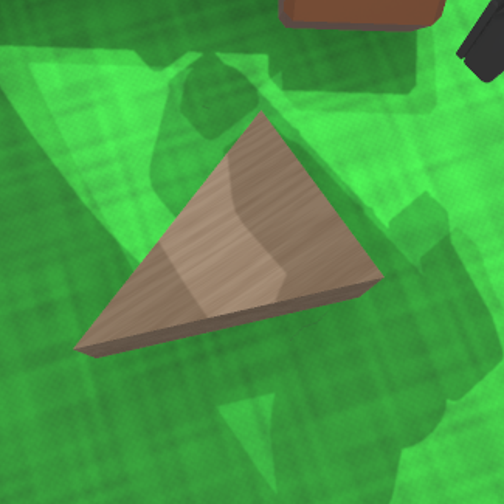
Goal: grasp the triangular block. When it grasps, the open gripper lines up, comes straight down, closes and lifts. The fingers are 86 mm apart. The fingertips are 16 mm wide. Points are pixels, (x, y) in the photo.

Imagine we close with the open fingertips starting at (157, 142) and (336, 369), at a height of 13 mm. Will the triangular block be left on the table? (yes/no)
no
